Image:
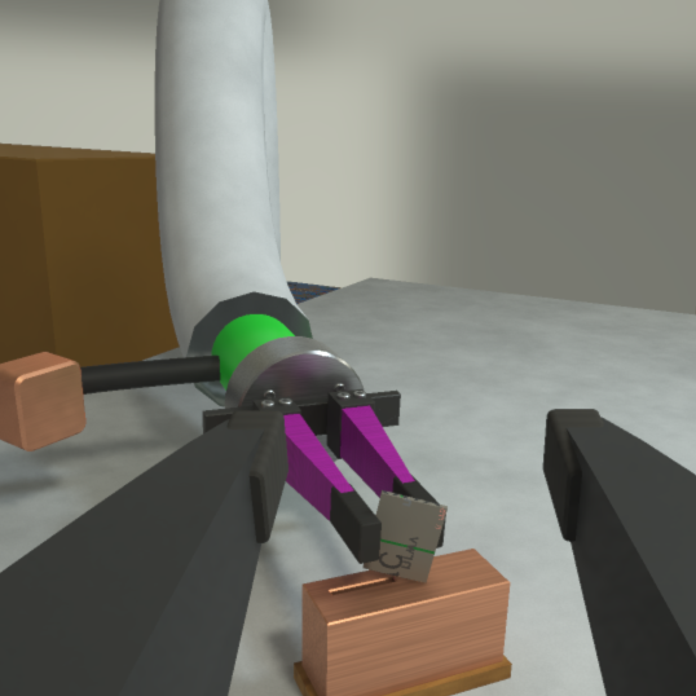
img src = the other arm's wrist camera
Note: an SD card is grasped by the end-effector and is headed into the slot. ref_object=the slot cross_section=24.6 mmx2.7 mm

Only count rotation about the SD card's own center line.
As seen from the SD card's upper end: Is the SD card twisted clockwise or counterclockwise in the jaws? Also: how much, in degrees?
29.3° clockwise

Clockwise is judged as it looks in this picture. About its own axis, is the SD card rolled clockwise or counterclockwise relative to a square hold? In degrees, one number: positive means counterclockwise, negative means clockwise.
-29.3

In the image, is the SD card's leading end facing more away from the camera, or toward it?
Away

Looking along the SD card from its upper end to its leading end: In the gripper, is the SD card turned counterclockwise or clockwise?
Clockwise
